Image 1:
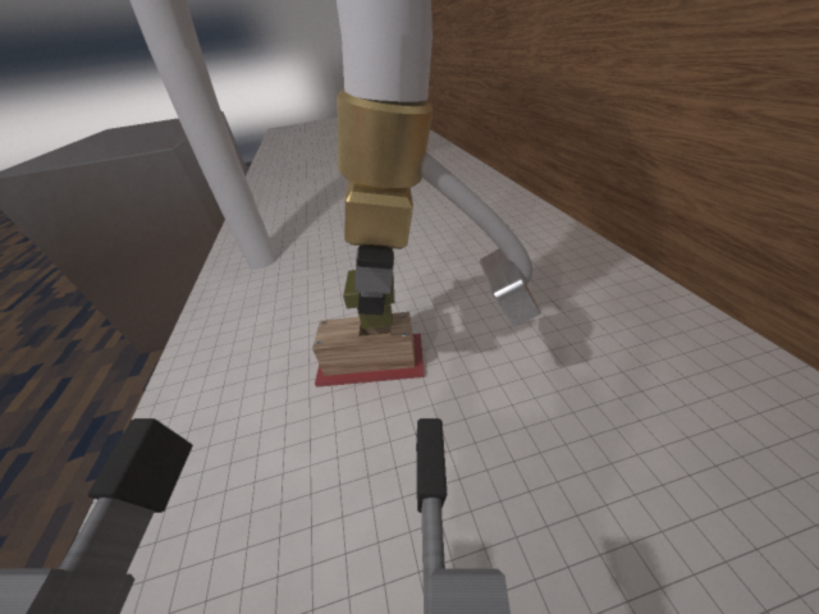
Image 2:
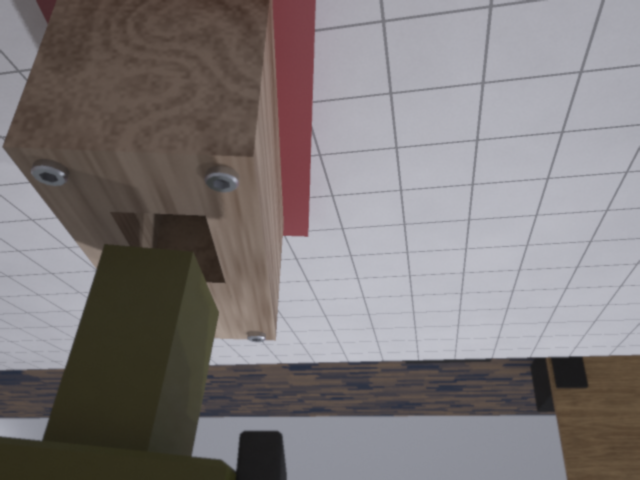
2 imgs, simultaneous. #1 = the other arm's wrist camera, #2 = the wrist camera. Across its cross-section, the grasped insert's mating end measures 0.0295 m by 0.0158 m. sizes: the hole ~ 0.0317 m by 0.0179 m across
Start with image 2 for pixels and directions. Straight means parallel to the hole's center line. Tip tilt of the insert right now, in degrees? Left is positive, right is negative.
-4°

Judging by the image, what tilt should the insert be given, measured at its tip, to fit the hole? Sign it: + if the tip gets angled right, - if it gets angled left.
-4°

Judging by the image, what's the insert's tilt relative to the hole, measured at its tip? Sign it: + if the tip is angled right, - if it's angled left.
4°

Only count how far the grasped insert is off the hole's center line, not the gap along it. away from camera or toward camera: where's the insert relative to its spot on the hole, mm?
toward camera, 4.1 mm

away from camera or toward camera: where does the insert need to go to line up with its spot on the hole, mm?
away from camera, 4.1 mm

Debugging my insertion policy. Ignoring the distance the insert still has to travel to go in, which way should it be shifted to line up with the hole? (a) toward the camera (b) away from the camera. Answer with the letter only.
b
